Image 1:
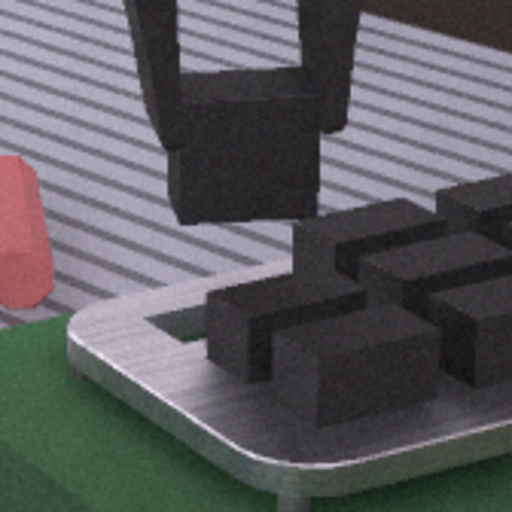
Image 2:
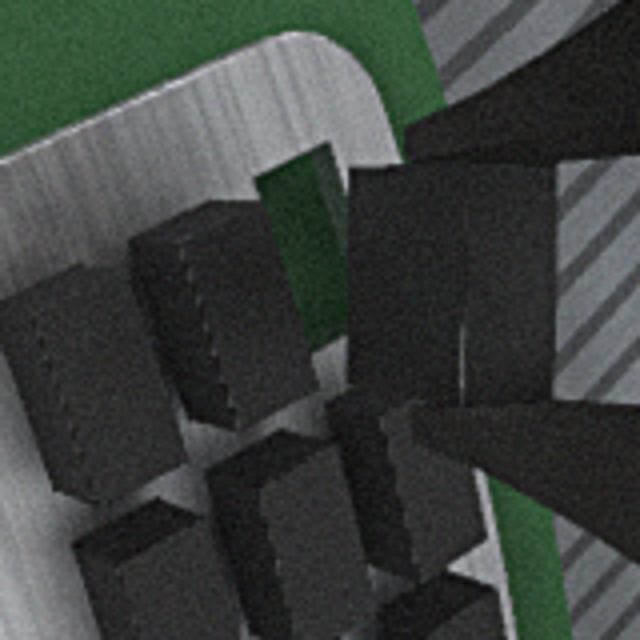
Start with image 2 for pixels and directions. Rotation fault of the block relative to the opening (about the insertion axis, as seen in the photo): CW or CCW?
CW
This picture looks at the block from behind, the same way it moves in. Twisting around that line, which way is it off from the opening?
Clockwise.
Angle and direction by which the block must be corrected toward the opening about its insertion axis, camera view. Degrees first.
22° counterclockwise
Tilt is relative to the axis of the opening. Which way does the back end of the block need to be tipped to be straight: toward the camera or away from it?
The back end needs to be tipped away from the camera.
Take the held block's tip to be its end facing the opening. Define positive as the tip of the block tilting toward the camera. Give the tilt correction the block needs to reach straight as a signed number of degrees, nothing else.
4
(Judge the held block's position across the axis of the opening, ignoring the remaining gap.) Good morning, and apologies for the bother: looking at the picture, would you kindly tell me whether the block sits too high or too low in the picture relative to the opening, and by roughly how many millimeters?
Too low, by 2.7 mm
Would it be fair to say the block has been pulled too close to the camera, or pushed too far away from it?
pulled
